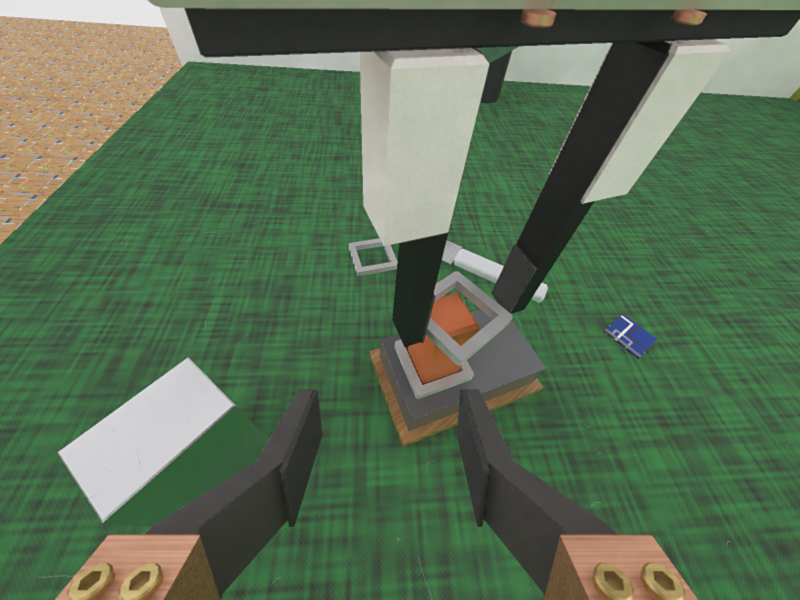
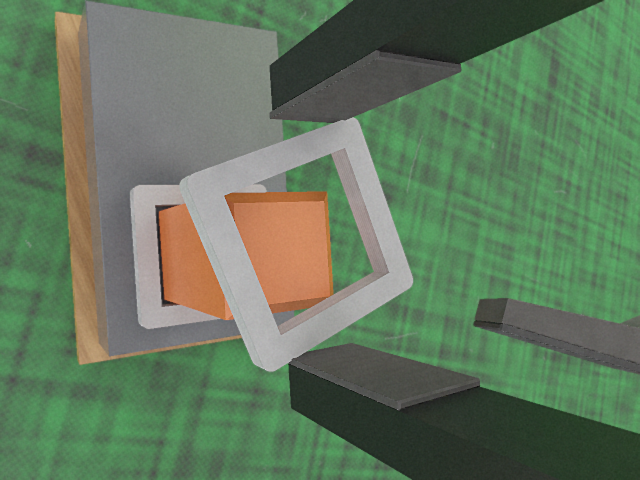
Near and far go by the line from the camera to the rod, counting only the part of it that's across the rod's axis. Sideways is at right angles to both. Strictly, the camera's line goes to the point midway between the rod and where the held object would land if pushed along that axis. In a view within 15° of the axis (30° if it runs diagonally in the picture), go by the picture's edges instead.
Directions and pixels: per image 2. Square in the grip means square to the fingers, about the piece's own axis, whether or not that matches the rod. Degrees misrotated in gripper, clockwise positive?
-20°
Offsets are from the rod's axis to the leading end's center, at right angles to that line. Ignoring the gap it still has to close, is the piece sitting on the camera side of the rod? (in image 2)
No
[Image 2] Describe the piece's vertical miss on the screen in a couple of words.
Too far up
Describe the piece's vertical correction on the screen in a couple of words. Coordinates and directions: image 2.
Move it down
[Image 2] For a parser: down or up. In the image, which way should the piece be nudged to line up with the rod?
down
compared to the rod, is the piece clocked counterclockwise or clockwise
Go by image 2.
counterclockwise
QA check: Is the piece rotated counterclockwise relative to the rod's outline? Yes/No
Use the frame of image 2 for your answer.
Yes
